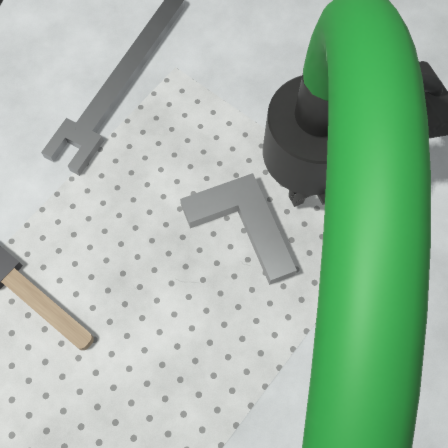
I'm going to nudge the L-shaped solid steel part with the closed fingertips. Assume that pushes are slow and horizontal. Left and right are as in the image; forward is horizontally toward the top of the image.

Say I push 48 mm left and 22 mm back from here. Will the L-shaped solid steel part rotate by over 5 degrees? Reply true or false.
false
